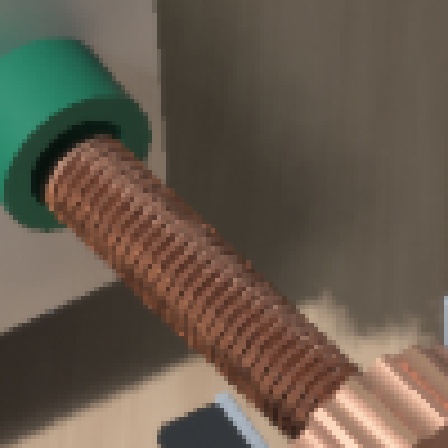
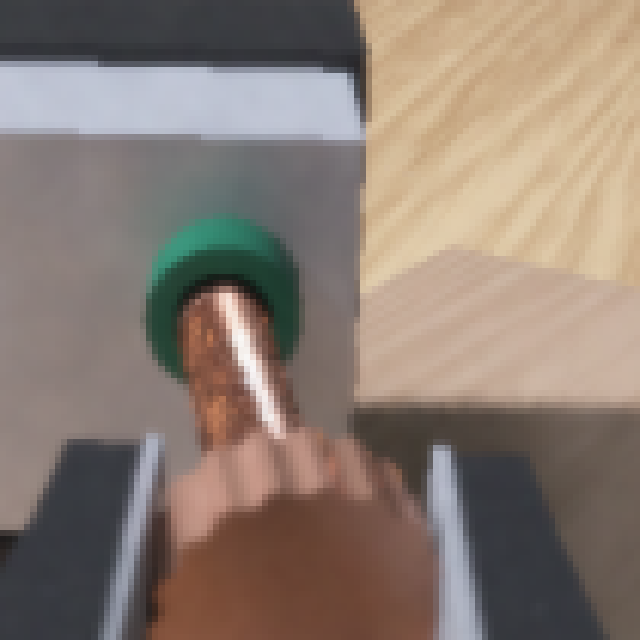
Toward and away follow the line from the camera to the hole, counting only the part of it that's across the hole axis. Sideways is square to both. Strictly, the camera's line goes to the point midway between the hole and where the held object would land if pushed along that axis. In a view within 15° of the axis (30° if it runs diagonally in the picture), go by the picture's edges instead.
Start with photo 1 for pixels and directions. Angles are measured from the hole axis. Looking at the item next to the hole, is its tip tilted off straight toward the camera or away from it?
Its tip is tilted off toward the camera.
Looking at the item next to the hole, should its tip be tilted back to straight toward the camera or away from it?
Its tip should be tilted back away from the camera.
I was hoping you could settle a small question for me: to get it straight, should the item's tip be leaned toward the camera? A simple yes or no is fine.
No
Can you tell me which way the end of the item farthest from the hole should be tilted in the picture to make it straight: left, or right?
Left
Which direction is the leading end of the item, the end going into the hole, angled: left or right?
left
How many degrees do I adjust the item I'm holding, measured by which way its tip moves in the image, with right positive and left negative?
6°
